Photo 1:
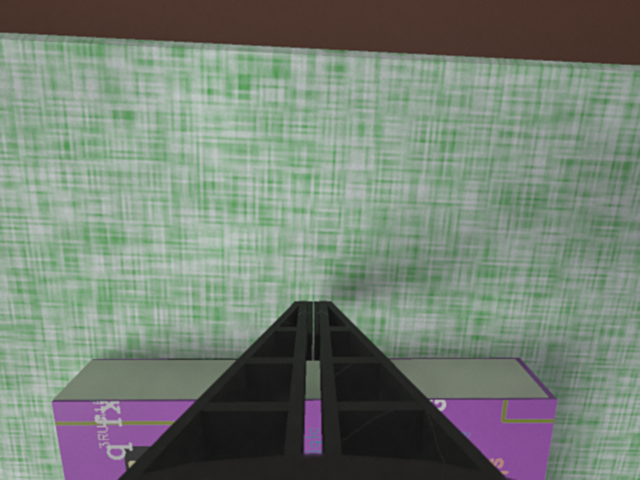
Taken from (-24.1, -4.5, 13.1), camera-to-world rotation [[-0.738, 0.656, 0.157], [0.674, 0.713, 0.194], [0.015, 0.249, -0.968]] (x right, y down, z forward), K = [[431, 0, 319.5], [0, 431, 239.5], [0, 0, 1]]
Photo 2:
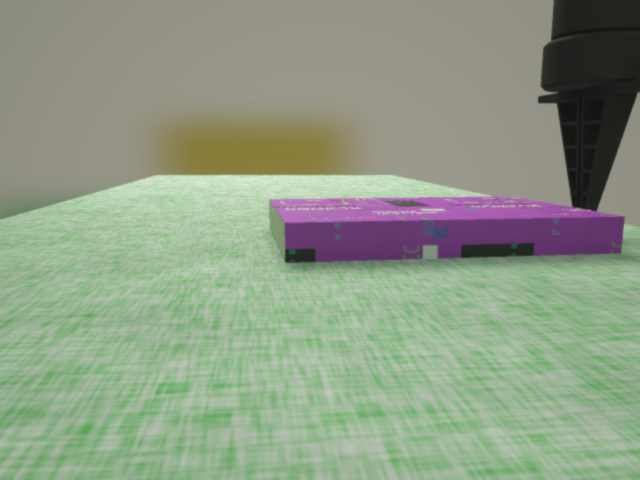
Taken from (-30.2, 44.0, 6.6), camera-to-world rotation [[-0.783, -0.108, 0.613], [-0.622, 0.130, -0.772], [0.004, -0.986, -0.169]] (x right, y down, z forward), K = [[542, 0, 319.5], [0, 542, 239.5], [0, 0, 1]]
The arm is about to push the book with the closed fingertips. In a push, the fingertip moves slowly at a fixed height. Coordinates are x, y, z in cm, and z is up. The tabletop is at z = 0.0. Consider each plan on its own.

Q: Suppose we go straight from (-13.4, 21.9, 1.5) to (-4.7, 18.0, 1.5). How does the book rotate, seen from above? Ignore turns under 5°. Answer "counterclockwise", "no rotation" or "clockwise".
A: clockwise

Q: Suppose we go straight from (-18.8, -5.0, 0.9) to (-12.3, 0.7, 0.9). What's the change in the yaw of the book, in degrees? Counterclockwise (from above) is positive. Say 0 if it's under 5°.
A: 10
